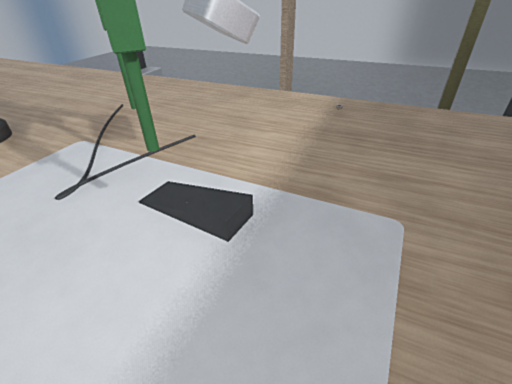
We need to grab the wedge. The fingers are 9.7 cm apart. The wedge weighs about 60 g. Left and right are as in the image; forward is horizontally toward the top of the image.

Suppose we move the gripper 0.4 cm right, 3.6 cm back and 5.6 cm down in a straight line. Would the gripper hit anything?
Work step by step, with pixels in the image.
Path of the gripper's tip: (143, 125) to (150, 197)
Height above the table: 7.8 cm to 2.3 cm
Nothing is in the way.
Answer: No.
